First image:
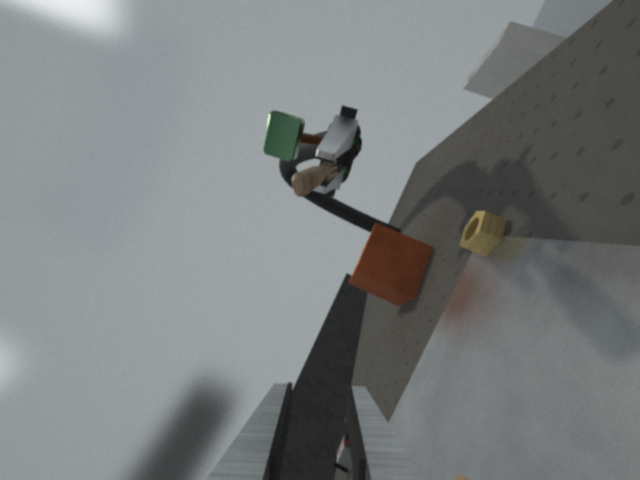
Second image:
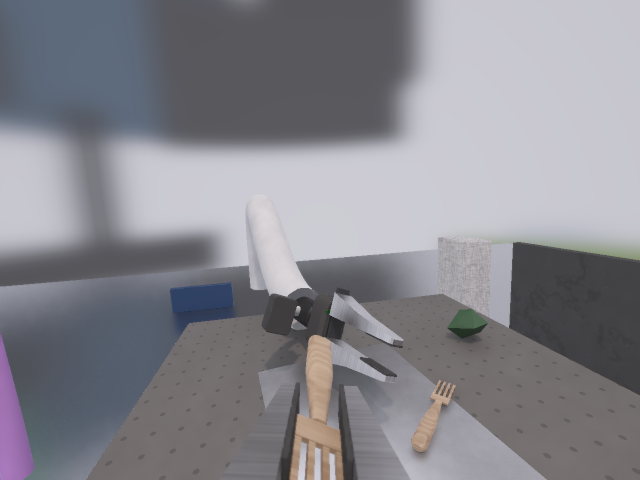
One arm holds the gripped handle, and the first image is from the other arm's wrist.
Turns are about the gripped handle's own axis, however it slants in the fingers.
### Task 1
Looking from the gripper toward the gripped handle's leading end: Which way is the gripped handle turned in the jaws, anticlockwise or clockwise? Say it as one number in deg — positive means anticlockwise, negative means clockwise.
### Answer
-21
